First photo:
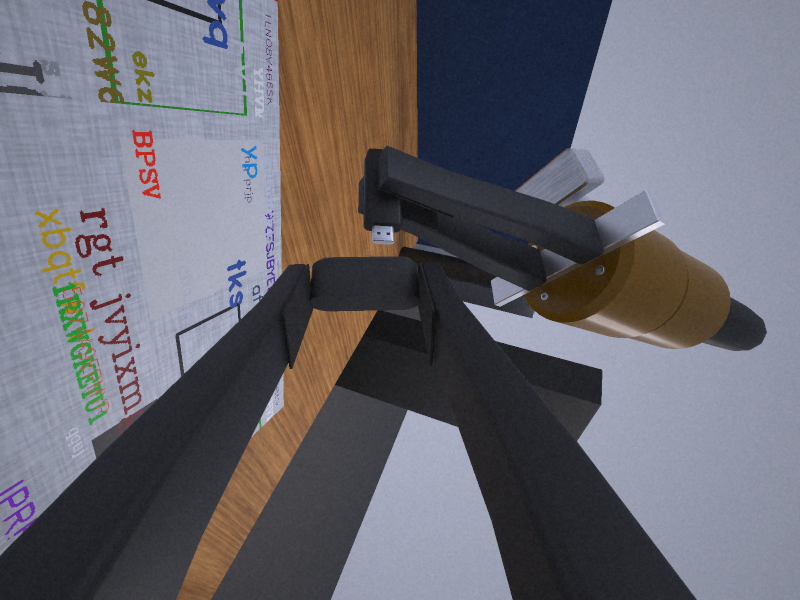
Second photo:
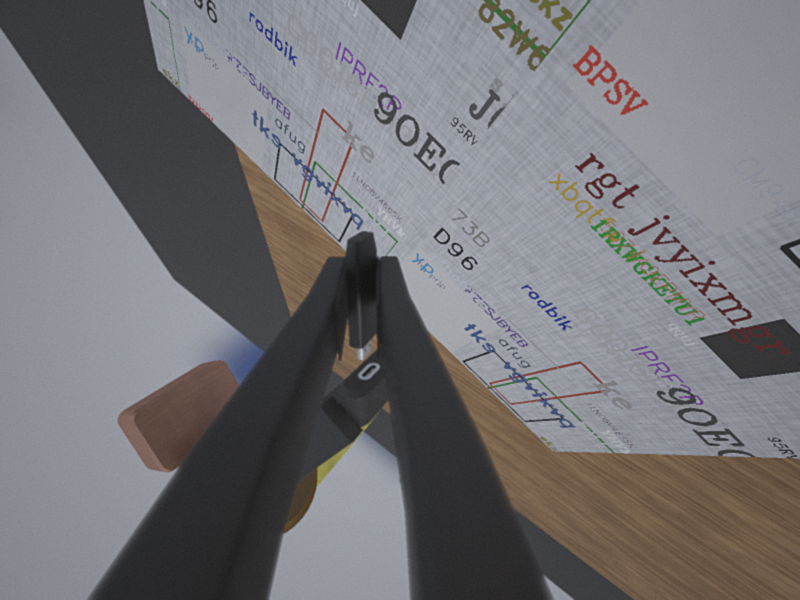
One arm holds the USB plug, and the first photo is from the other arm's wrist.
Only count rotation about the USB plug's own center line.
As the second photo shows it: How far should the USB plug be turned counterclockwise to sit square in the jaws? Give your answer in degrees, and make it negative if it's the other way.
24.0
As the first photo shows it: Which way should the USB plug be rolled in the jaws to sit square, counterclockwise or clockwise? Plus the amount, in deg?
24.0° clockwise
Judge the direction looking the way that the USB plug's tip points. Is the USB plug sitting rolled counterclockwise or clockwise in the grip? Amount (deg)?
24.0° clockwise
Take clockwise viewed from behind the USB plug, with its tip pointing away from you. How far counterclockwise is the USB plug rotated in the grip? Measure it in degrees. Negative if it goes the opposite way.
-24.0
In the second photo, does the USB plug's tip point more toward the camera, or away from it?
Away
